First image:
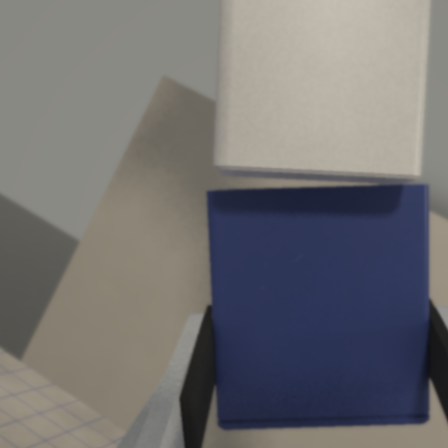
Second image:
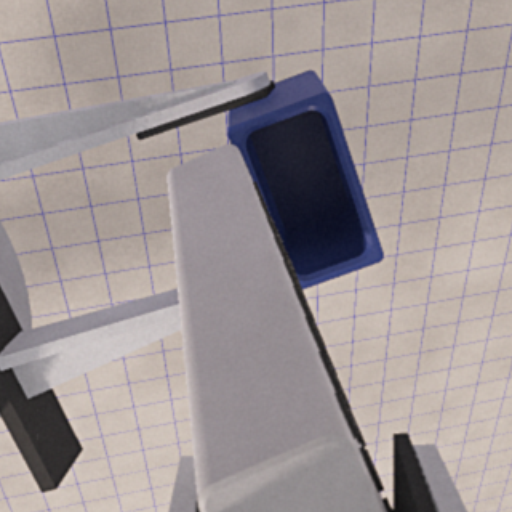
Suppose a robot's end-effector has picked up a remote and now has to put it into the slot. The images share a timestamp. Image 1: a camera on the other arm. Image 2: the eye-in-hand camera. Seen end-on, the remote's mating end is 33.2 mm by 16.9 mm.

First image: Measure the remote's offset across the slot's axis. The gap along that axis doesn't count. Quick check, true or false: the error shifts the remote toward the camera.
True

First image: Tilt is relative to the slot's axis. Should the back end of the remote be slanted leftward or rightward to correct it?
It should be slanted leftward.

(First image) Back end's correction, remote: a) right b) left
b

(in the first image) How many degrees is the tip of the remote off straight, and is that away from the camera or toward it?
4°, toward the camera

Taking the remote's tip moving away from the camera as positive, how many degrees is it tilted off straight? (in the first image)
-4°

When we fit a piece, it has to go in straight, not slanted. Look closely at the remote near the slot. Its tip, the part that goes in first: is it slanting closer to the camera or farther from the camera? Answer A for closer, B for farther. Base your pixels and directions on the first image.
A
